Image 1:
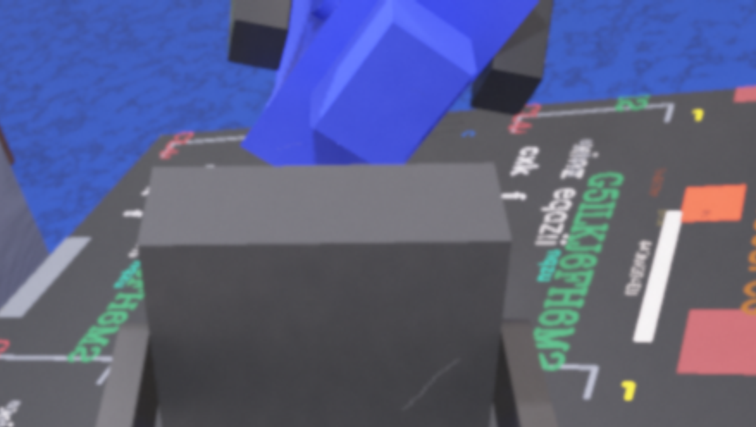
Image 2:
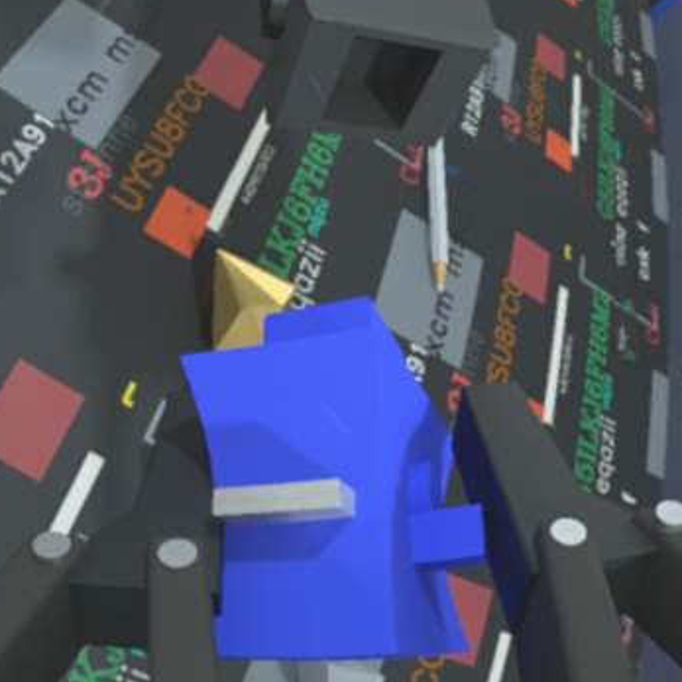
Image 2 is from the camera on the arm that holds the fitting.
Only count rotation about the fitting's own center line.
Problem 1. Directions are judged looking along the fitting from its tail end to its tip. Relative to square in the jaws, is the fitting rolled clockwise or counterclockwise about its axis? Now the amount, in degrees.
counterclockwise, 23°
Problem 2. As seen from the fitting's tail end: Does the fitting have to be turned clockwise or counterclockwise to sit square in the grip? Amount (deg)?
clockwise, 23°
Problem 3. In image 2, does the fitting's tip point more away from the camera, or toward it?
away
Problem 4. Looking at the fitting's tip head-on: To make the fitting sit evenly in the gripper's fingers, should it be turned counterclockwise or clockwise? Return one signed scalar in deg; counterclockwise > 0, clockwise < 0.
23
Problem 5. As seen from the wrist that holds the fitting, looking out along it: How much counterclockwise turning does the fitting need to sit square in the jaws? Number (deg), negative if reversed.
-23
